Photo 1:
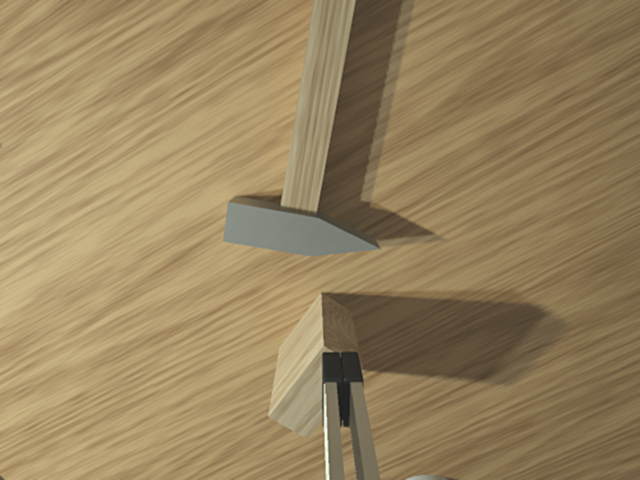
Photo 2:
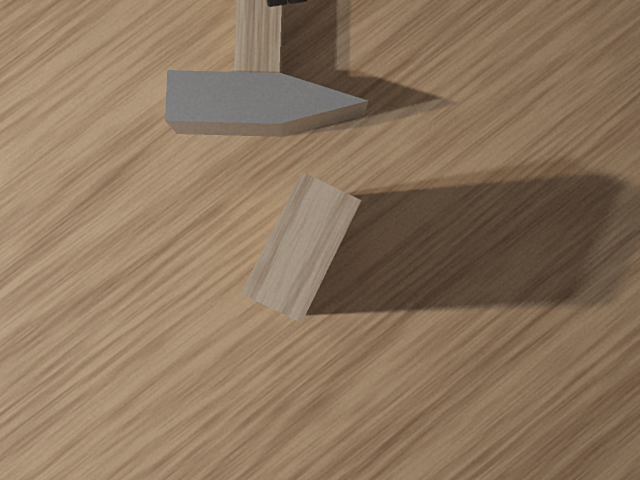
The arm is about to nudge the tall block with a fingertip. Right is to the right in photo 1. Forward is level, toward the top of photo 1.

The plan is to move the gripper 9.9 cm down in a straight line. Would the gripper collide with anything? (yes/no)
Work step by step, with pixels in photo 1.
Path of the gripper's tip: [339, 374] to [330, 282]
Height above the table: 19.7 cm to 9.8 cm
Nothing is in the way.
Answer: no
